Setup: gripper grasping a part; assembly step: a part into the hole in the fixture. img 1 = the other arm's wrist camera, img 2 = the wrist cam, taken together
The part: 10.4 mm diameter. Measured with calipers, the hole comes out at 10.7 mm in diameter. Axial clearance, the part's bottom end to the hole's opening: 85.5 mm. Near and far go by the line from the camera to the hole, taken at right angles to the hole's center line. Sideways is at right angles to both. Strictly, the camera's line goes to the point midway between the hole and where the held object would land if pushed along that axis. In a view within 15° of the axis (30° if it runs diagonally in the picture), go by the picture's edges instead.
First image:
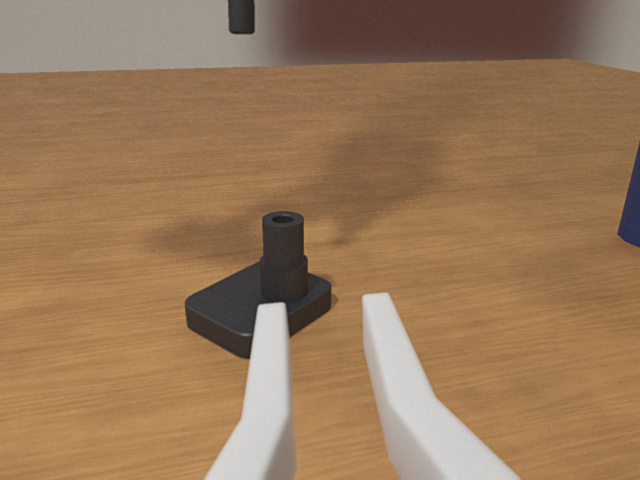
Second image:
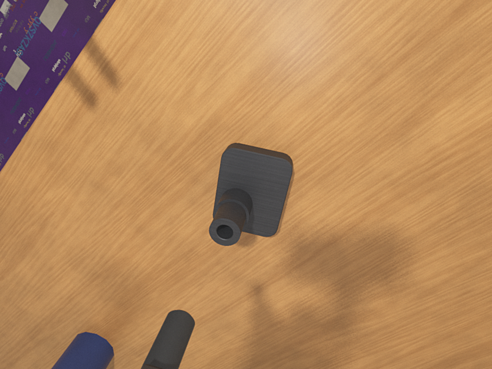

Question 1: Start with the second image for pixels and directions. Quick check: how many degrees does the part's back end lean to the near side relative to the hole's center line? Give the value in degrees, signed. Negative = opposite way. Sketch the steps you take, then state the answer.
If it were straight, the part would be seen about 52° from end-on
It's seen about 53° from end-on
Its back end leans 53 - 52 = 1° to the far side, so its tip points to the near side
=> -1
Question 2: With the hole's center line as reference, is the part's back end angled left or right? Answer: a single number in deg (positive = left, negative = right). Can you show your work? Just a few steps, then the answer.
Tip at [181, 318]
10 mm back along its center line: [170, 343]
If it were straight, that would be at [171, 342]
The difference has a component of 0.1 px left
At about 3.09 px/mm, that's 0.1 / 3.09 = 0.0 mm
Its back end leans asin(0.0 / 10) = 0° that way
=> 0
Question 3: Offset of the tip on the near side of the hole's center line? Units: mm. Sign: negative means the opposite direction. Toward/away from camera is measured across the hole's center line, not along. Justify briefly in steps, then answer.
The second image: tip at [181, 318], hole at [224, 232]
The first image: tip at [242, 33], hole at [282, 218]
Let g be the gap along the axis, d the offset away from the second image's camera, and s the offset to the right in the second image
s ≈ -2.9 mm
In the second image it looks 33.2 mm out along the axis: 0.58 g + 0.81 d + 0.01 s = 33.2
In the first image it looks 73.4 mm out along the axis: 0.92 g + 0.23 d + 0.31 s = 73.4
Solving: g = 85.9 mm, d = -20.5 mm
=> 20.5
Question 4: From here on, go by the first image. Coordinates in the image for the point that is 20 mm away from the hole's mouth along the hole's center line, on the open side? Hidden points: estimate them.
[282, 179]
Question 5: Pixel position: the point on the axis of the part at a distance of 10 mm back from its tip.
[241, 6]
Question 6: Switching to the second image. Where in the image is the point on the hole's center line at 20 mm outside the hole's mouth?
[216, 251]
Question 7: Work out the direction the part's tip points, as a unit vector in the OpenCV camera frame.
[0.17, -0.43, 0.89]
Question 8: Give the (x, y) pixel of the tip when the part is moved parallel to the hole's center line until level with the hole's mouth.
[230, 205]
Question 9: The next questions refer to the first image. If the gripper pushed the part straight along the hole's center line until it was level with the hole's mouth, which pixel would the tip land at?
[251, 231]
